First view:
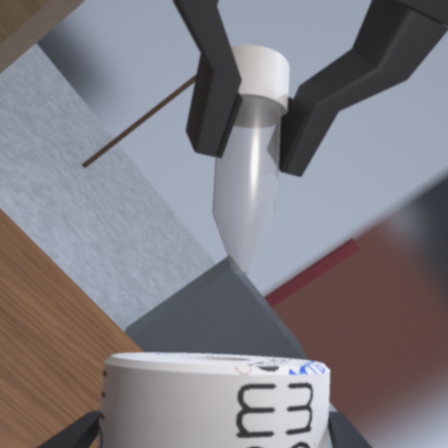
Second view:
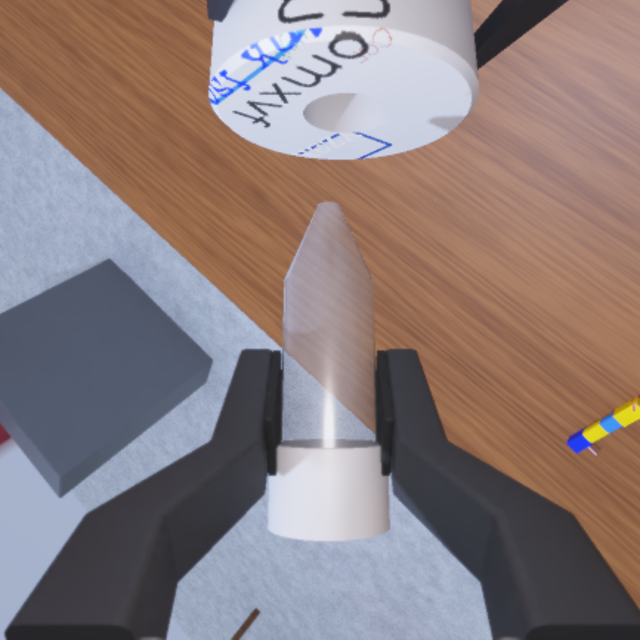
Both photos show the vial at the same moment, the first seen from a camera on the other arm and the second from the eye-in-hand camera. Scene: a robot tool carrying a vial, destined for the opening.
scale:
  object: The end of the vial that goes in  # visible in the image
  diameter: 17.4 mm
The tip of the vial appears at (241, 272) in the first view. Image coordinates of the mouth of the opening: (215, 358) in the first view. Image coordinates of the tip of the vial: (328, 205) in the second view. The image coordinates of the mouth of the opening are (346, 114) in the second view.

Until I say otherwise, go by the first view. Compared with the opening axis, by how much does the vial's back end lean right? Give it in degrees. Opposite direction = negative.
0.0
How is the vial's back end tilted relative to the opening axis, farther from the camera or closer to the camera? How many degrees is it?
0.0 degrees
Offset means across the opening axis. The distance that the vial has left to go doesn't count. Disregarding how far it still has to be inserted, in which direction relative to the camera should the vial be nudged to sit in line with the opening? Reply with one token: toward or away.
away
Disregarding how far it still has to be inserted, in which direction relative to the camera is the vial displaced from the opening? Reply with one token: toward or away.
toward
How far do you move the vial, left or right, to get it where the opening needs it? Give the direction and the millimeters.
6 mm left
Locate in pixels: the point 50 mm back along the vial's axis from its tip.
(250, 93)
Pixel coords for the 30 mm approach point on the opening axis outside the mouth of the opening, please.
(221, 248)
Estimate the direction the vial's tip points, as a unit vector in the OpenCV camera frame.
[-0.05, 1.00, -0.08]
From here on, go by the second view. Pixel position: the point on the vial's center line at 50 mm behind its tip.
(328, 476)
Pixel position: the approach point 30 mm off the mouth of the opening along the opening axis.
(348, 243)
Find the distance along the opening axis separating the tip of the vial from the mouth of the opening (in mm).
23 mm
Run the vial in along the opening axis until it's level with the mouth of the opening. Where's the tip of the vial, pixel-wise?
(328, 102)
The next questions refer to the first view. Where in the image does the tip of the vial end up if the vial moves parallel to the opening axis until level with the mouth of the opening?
(237, 359)
